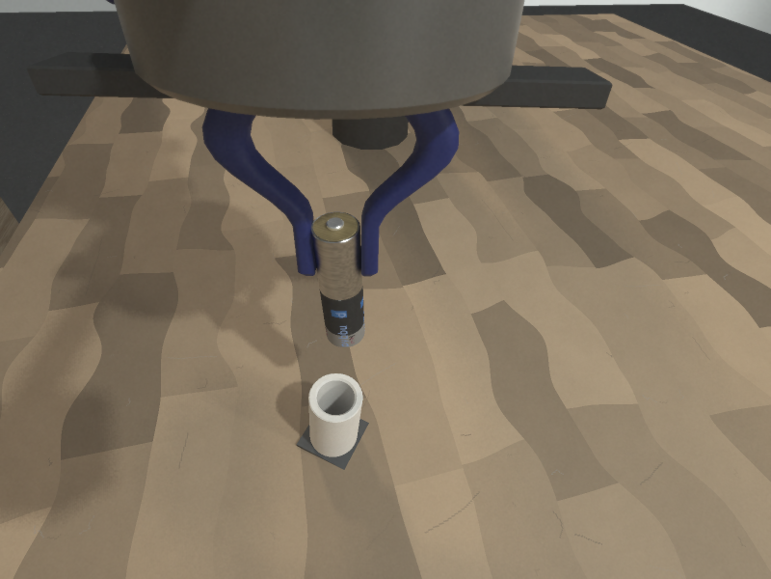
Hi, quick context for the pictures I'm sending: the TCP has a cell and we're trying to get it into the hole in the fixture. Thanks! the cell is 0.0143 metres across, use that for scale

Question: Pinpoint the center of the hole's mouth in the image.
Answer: (335, 396)
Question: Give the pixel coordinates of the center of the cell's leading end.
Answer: (345, 332)
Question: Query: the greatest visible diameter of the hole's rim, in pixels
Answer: 38 px
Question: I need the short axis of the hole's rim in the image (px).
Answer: 34 px
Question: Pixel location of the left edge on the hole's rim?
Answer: (316, 395)
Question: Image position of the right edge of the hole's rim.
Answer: (354, 397)
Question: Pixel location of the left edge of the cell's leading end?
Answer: (326, 332)
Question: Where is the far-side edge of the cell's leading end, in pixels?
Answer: (346, 317)
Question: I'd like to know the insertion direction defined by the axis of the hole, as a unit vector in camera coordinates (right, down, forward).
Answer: [-0.11, 0.68, 0.72]
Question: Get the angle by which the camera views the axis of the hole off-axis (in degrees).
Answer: 28.2°
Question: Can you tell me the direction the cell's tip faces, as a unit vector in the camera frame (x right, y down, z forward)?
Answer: [-0.01, 0.70, 0.72]
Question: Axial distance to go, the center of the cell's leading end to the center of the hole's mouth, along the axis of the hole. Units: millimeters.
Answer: 23.8 mm
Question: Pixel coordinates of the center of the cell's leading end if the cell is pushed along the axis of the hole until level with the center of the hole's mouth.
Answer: (343, 366)
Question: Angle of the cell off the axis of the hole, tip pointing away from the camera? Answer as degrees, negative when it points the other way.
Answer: -0.7
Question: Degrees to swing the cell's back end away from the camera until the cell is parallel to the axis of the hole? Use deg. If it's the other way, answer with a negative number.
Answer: -0.7
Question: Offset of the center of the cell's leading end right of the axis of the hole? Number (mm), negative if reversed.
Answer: 2.1
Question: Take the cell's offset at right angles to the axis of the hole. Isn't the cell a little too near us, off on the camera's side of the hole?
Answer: No
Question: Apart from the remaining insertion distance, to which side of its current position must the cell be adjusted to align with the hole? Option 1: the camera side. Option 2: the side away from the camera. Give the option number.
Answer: 1
